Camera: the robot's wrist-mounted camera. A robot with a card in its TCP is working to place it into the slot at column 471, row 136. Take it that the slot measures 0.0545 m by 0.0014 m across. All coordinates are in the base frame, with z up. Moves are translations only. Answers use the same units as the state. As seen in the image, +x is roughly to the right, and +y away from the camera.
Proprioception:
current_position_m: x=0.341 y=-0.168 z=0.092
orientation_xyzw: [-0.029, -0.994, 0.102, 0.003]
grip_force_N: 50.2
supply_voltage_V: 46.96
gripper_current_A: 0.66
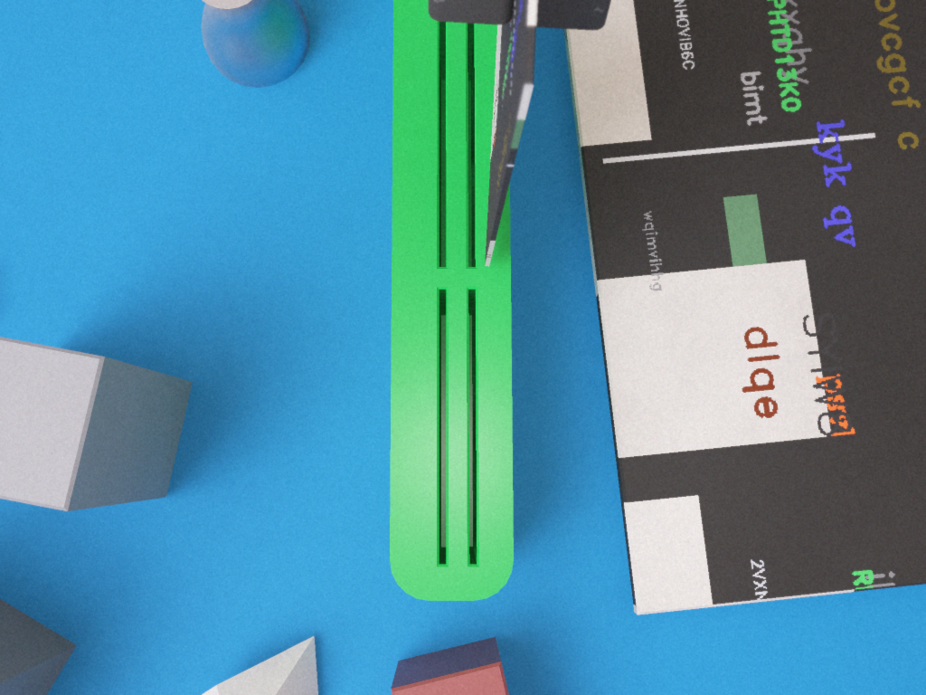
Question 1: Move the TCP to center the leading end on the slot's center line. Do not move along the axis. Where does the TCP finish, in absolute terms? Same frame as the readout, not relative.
x=0.336 y=-0.167 z=0.092
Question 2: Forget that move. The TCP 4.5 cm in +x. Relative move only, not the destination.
x=0.045 y=0.000 z=0.000
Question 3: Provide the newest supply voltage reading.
46.96 V
